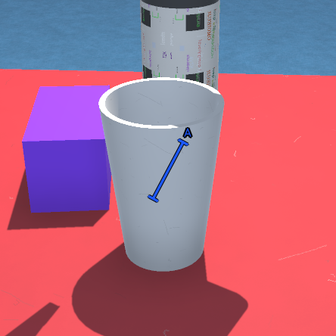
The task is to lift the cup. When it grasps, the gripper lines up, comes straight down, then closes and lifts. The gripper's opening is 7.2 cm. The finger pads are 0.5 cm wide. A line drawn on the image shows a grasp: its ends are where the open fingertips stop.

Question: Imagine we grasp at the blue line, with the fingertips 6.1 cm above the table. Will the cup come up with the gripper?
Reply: No.
